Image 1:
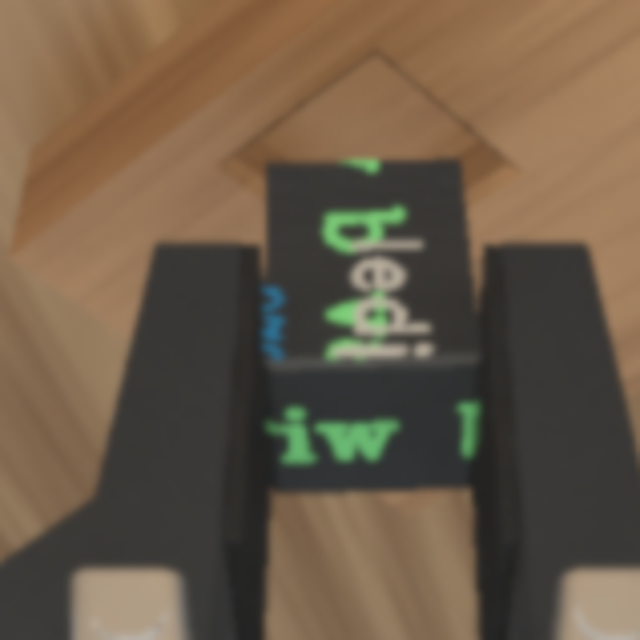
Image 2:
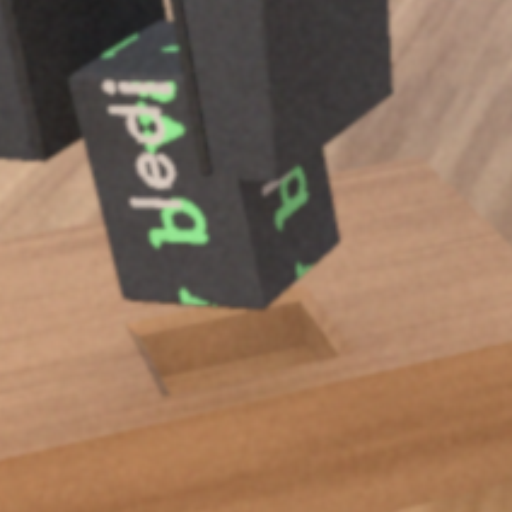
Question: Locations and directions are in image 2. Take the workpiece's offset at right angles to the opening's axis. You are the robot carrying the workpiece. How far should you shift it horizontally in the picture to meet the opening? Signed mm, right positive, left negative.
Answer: -1 mm

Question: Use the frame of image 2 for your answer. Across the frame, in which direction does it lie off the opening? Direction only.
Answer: right

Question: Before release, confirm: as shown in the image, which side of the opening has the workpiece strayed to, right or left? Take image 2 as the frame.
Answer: Right

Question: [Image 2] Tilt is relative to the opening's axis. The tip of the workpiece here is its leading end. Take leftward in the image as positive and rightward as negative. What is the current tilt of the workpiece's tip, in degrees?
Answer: -2°

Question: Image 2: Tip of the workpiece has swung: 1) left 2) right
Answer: 2
